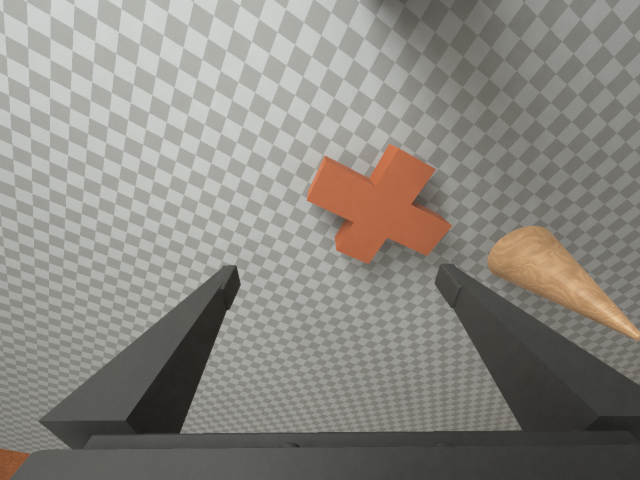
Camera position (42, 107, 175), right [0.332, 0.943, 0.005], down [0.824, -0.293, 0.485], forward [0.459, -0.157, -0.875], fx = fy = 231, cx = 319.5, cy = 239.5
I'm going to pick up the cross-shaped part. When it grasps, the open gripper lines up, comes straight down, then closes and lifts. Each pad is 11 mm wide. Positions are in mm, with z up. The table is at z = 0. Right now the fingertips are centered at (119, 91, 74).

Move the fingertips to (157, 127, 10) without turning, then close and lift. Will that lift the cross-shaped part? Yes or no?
No

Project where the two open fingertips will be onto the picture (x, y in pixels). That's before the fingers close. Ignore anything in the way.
(322, 251) and (451, 250)
